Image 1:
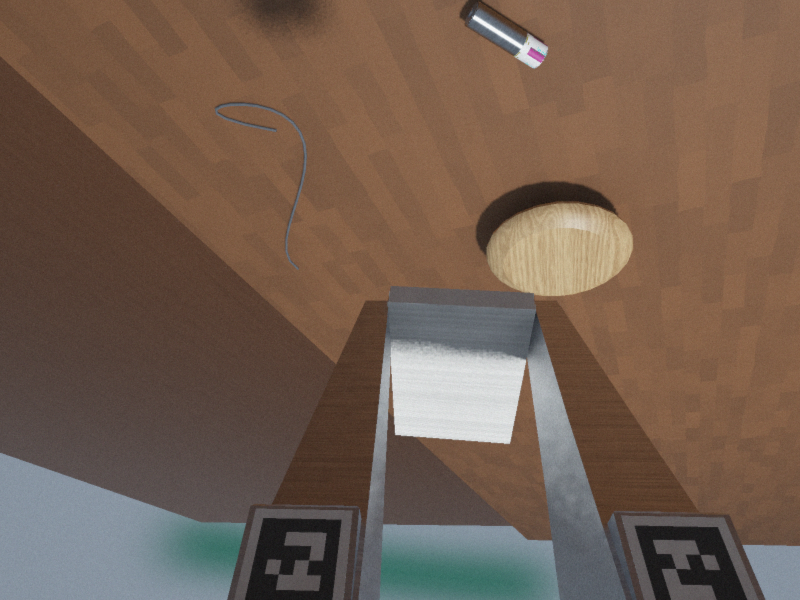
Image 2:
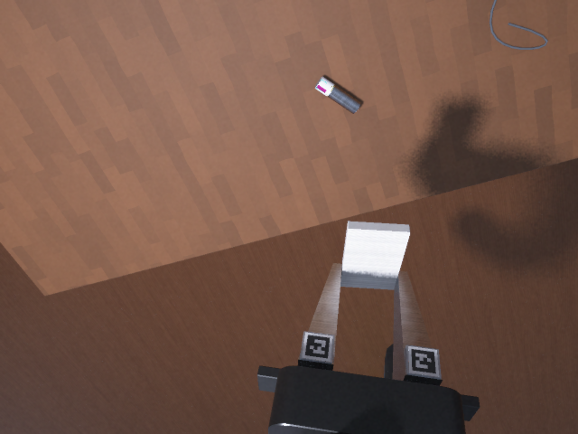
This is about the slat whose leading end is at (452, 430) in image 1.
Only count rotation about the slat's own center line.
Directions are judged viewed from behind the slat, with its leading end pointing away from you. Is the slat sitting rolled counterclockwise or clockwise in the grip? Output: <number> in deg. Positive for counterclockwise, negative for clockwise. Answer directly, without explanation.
-4
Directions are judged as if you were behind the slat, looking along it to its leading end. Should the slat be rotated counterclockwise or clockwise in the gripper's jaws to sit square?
Counterclockwise
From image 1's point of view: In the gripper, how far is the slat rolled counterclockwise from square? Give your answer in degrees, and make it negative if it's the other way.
-4
